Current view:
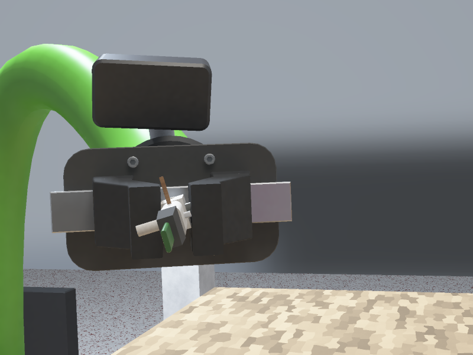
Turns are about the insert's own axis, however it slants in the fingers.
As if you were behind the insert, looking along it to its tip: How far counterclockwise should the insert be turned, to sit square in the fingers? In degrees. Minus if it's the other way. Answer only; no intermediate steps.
15
